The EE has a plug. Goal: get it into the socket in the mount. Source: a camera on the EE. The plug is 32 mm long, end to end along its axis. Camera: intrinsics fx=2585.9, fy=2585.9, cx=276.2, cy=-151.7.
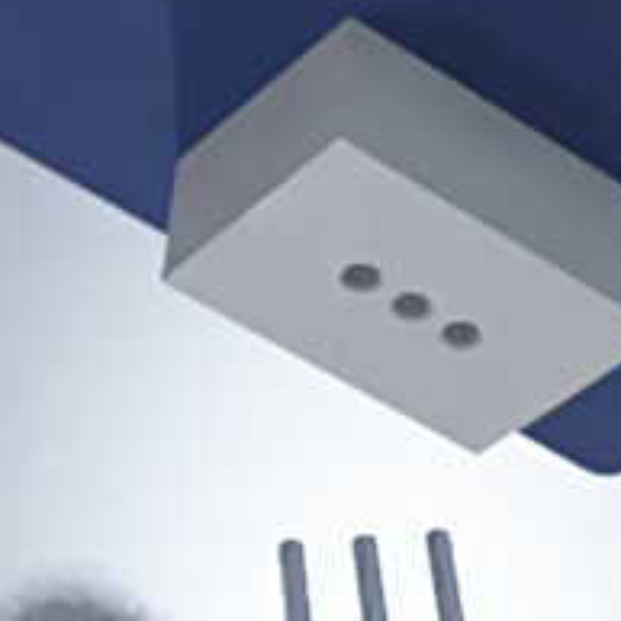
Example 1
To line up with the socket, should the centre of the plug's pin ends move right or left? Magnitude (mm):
Right, 1.7 mm
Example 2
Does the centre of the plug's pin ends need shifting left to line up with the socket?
No
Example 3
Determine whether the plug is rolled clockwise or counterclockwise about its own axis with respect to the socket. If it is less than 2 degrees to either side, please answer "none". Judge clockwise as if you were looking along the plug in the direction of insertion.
Counterclockwise
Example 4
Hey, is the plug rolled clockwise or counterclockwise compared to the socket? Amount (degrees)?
Counterclockwise, 38 degrees
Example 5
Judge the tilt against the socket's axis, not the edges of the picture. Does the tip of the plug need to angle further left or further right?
Further right
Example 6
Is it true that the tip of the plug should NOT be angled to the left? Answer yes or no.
yes
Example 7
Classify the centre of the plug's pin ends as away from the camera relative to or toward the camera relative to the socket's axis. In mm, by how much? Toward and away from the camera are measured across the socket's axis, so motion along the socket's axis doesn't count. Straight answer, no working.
Toward, 5.1 mm
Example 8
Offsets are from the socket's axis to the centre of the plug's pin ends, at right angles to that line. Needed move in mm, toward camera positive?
-5.1 mm
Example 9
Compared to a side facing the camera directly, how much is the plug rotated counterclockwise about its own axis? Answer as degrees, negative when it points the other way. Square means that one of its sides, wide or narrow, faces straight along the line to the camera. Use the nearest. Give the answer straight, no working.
-6
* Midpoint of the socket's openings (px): [412, 307]
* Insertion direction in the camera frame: [0.08, -0.65, 0.75]
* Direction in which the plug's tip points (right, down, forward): [-0.09, -0.60, 0.79]
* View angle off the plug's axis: 53 degrees
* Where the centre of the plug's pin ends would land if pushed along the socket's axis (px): [383, 243]
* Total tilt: 10 degrees
